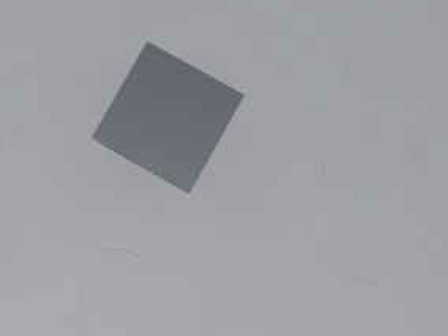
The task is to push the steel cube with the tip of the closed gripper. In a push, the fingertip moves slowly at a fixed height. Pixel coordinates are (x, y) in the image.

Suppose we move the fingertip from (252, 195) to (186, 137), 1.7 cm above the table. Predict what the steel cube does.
It slides along with almost no turn.
